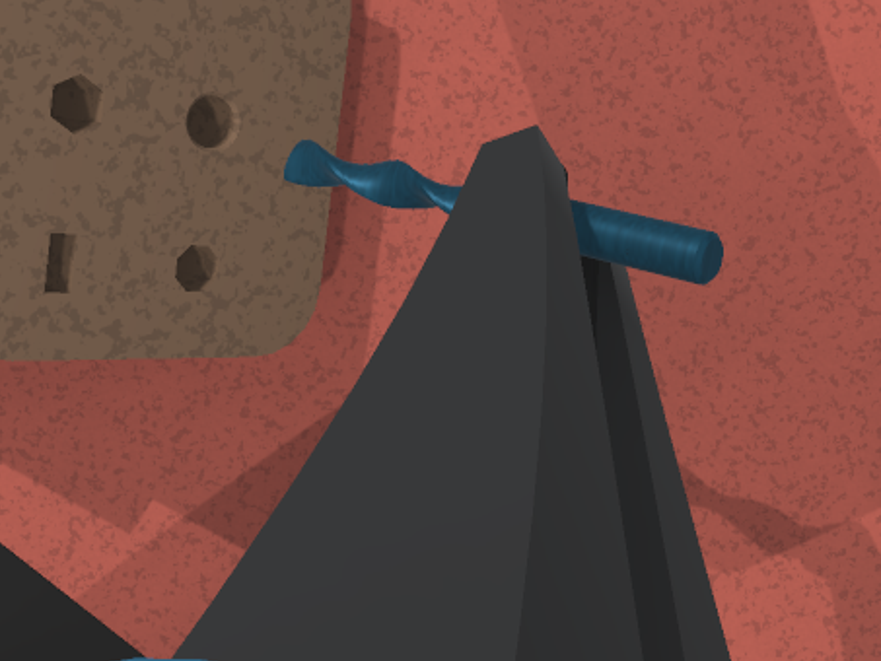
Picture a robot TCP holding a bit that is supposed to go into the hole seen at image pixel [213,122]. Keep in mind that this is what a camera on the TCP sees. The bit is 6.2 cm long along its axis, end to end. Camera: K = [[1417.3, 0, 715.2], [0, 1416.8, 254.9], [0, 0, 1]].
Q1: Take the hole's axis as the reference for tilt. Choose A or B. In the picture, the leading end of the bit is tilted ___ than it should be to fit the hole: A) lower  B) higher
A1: B

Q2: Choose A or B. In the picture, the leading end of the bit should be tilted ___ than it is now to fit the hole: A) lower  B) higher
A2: A

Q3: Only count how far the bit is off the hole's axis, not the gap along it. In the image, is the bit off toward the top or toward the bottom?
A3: Bottom

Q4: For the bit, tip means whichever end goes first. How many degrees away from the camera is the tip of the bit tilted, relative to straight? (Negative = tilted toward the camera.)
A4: -10°

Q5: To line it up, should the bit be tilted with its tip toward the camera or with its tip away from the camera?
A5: Tilt it 10° with its tip away from the camera.

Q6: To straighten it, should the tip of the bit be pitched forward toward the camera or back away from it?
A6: The tip should be pitched back away from the camera.

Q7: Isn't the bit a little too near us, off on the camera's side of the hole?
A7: Yes

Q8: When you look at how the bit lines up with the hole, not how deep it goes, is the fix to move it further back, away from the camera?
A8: Yes
